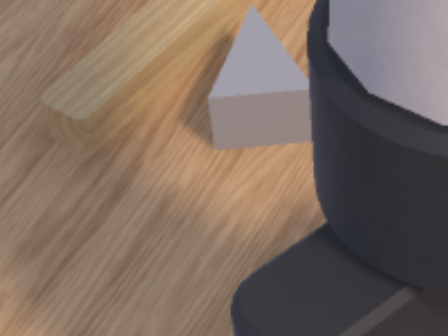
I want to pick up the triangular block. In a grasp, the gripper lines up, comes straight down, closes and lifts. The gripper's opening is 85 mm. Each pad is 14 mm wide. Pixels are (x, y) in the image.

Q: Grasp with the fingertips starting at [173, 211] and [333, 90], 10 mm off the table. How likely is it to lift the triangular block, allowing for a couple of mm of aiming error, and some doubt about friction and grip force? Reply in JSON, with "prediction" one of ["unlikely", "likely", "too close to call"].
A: {"prediction": "too close to call"}
